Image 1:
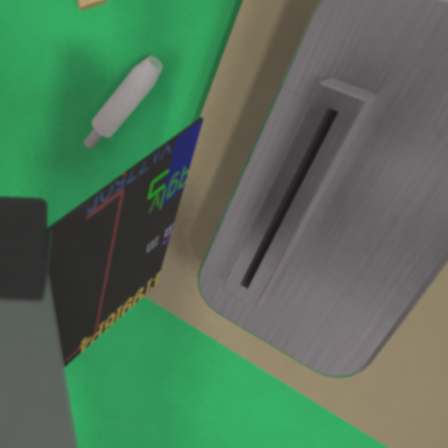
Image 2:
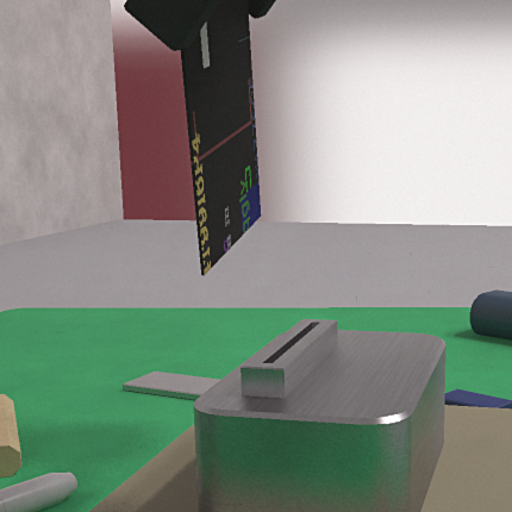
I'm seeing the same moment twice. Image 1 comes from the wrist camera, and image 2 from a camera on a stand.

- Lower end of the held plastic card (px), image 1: (176, 210)
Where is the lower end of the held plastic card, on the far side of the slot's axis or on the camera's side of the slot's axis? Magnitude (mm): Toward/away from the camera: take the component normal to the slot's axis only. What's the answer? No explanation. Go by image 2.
Far side, 4.1 mm
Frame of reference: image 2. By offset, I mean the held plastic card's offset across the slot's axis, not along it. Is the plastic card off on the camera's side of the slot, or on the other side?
the other side
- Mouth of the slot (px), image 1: (284, 207)
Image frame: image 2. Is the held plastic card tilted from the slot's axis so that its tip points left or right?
Right
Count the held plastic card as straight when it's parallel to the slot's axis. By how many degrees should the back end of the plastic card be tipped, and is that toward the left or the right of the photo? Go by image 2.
2°, toward the right.
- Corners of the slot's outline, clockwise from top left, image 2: (262, 362), (312, 322), (320, 322), (272, 363)
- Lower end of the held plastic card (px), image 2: (233, 243)
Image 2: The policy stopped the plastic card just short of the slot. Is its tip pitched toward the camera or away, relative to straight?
Its tip is pitched away from the camera.
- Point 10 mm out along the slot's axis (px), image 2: (293, 308)
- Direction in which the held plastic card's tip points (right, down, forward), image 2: [0.03, 0.90, 0.43]
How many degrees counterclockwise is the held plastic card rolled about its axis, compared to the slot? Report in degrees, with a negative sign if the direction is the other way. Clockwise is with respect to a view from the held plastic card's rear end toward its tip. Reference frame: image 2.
0
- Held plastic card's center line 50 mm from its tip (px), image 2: (220, 72)
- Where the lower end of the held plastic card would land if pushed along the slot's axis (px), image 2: (237, 339)
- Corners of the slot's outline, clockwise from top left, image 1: (328, 107), (338, 111), (247, 289), (239, 284)
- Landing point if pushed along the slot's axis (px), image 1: (227, 184)
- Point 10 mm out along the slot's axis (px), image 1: (269, 216)
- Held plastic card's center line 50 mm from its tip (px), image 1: (57, 308)
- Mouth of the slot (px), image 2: (294, 340)
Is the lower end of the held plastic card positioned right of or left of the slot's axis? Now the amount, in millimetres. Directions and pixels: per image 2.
Left, 17.4 mm
